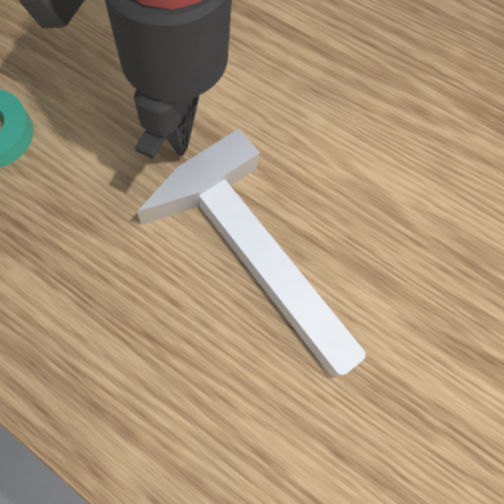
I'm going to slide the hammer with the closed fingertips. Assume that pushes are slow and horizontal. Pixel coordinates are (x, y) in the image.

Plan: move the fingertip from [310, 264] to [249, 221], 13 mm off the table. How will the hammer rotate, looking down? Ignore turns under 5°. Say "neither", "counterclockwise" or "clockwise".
clockwise
